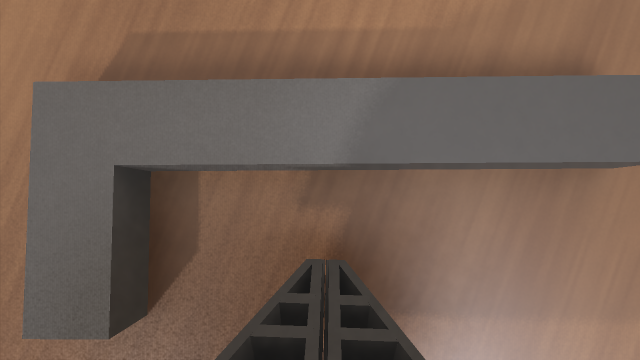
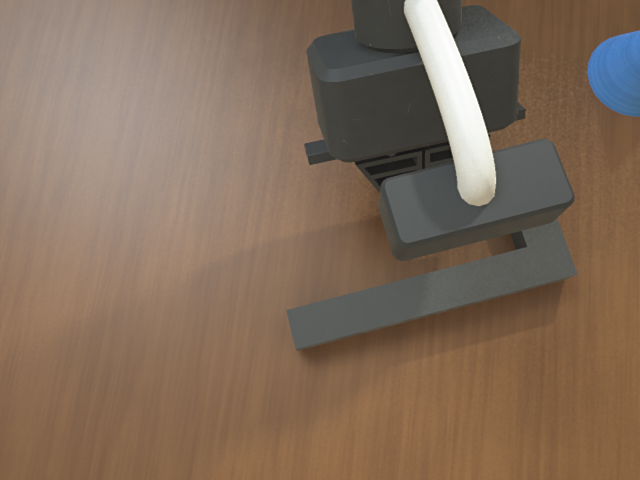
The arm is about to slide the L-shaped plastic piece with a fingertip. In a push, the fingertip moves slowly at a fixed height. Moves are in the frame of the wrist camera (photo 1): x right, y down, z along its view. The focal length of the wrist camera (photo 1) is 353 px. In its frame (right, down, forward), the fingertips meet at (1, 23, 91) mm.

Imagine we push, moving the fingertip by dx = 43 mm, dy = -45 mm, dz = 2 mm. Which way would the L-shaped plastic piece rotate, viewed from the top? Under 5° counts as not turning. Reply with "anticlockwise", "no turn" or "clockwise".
anticlockwise

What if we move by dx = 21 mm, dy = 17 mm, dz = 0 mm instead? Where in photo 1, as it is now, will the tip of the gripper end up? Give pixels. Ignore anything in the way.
(405, 336)

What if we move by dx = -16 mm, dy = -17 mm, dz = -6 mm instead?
(259, 205)

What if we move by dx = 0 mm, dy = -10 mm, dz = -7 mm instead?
(325, 234)

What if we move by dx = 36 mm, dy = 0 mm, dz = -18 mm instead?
(502, 293)
